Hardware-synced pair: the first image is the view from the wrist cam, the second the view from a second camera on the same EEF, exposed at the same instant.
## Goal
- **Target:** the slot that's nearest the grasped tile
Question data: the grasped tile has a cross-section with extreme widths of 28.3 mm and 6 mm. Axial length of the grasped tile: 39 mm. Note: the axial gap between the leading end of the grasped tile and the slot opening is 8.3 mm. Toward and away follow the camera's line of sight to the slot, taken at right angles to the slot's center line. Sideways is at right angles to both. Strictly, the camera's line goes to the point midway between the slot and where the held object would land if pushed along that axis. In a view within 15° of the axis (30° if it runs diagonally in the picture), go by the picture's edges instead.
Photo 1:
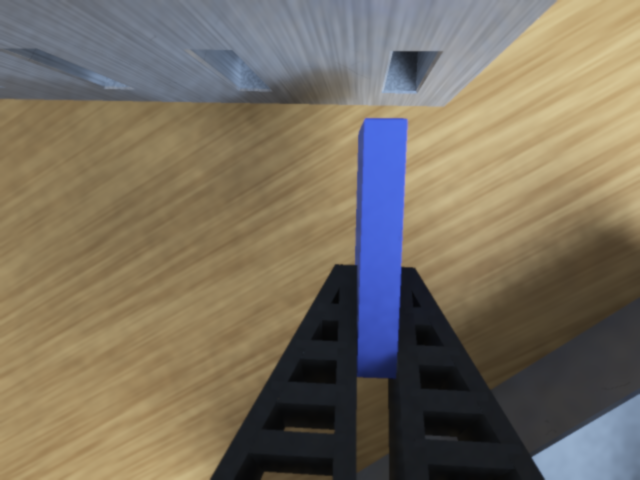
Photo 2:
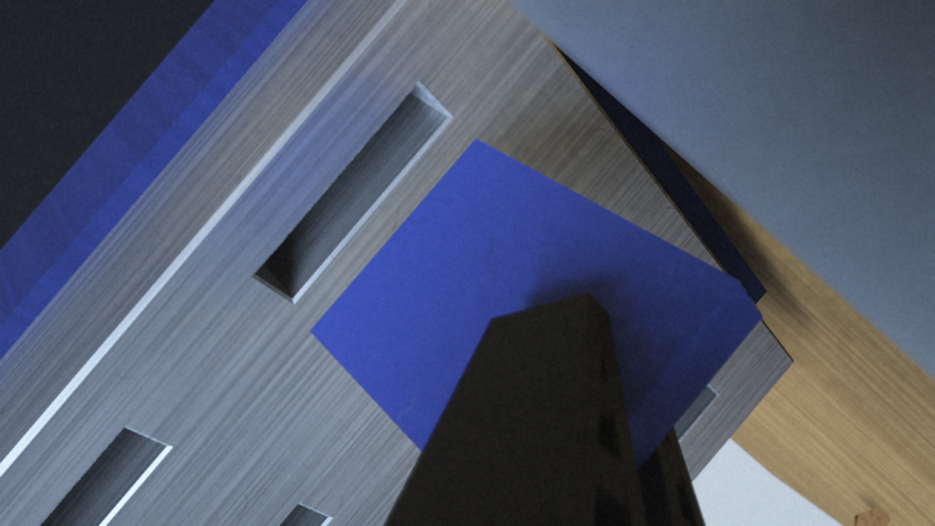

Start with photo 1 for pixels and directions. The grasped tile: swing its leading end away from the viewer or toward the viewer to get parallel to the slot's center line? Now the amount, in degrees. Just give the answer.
Away, 3°

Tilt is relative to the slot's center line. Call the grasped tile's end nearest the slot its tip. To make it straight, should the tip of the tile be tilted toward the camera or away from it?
The tip should be tilted 3° away from the camera.

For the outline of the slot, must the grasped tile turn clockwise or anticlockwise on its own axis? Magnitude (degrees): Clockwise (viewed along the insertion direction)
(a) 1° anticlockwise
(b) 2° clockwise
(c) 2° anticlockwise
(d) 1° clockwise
c

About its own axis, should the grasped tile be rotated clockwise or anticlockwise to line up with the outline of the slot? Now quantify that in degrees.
Anticlockwise, 2°

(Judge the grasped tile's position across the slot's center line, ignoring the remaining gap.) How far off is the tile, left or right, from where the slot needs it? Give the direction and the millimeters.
4.3 mm left

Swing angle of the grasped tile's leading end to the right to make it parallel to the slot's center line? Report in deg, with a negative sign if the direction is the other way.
1

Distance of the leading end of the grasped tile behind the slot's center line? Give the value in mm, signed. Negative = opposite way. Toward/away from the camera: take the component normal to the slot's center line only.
-0.8

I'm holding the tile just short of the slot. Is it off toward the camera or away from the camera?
It's off toward the camera.
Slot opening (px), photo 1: (406, 76)
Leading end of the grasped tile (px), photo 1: (378, 125)
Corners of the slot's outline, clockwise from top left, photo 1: (393, 51), (439, 52), (415, 93), (383, 92)
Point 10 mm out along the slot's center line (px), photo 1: (403, 136)
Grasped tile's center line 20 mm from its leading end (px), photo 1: (374, 241)
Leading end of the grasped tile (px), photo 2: (407, 247)
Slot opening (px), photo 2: (355, 195)
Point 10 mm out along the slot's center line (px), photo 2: (395, 230)
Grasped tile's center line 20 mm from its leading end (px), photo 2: (510, 326)
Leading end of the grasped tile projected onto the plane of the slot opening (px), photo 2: (374, 217)
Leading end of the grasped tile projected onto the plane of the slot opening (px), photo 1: (380, 75)

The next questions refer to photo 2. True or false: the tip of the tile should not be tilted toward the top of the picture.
False
